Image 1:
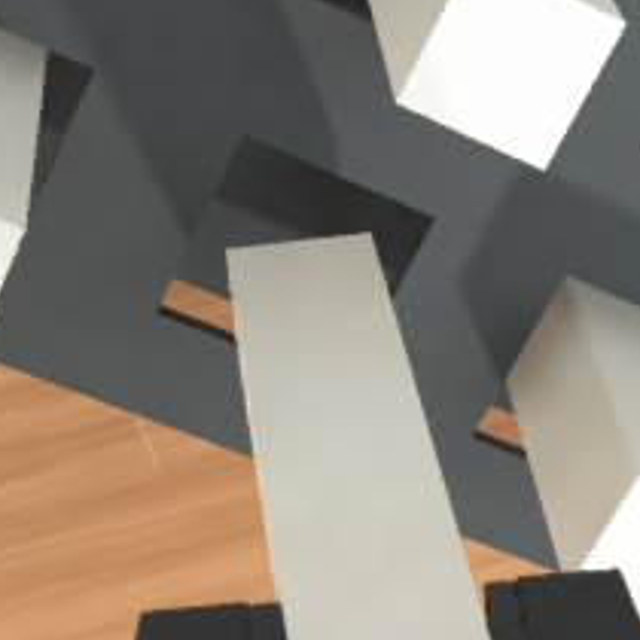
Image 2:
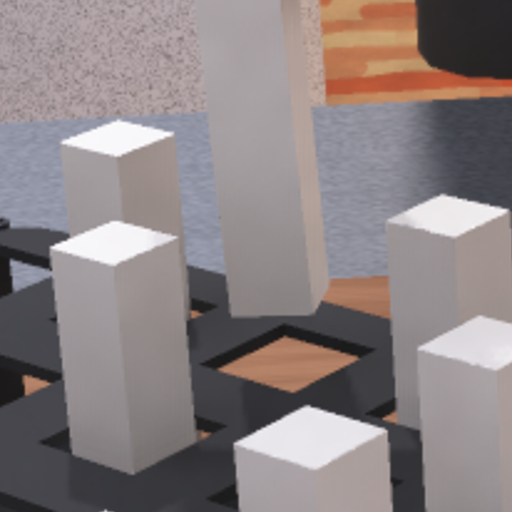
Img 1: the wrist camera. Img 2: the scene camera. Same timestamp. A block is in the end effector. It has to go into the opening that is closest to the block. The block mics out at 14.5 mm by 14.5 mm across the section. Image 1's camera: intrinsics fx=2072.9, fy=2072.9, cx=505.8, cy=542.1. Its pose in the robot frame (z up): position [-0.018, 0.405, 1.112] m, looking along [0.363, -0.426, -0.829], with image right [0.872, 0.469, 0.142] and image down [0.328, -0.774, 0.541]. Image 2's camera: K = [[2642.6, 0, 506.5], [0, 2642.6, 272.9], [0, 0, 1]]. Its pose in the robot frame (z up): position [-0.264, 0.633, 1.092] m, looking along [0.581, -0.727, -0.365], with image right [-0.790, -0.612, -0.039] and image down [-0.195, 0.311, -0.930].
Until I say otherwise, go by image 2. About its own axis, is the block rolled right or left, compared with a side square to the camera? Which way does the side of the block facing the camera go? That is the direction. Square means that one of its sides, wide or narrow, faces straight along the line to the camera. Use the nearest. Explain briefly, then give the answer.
Across its tip, its midline runs from [240, 302] to [321, 300]
Square to the camera, that would run from [239, 306] to [322, 297]
So it's rolled about 14° left
Final answer: Left
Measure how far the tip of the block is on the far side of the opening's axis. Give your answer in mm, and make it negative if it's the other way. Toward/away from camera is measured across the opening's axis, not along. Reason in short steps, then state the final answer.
Image 2: tip at [280, 301], opening at [288, 357]
Image 1: tip at [305, 304], opening at [295, 265]
Let g be the gap along the axis, d the offset away from image 2's camera, and s the offset to the right in image 2
s ≈ -0.6 mm
In image 2 it looks 9.7 mm out along the axis: 0.92 g + 0.39 d = 9.7
In image 1 it looks 4.0 mm out along the axis: 0.43 g + 0.88 d + 0.19 s = 4.0
Solving: g = 10.8 mm, d = -0.6 mm
Final answer: -0.6
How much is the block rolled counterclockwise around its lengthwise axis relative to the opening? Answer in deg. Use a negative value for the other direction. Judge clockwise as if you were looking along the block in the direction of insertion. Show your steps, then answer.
Across its tip, its midline runs from [240, 302] to [321, 300]
Matched to the opening, that would run from [250, 295] to [311, 308]
So it's rolled about 31° counterclockwise
Final answer: 31
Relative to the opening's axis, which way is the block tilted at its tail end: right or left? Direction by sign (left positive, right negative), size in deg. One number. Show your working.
Tip at [280, 301]
50 mm back along its center line: [250, 23]
If it were straight, that would be at [259, 24]
The difference has a component of 9.6 px left
At about 5.99 px/mm, that's 9.6 / 5.99 = 1.6 mm
Its tail end leans asin(1.6 / 50) = 2° that way, so its tip points right
Final answer: 2
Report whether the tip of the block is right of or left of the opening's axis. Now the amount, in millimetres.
Left, 0.6 mm
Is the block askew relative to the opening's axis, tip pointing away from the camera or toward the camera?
Toward
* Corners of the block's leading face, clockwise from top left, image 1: [225, 248], [370, 232], [381, 358], [241, 375]
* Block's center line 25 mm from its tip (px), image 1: [332, 430]
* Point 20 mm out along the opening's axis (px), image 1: [307, 353]
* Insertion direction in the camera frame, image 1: [-0.14, -0.54, 0.83]
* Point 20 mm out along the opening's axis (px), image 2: [280, 250]
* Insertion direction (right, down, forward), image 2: [0.04, 0.93, 0.36]
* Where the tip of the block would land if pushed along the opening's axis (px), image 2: [285, 358]
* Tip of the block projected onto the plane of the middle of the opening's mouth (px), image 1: [298, 259]
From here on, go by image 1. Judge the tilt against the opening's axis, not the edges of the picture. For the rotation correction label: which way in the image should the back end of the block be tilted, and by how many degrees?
Left, 2°
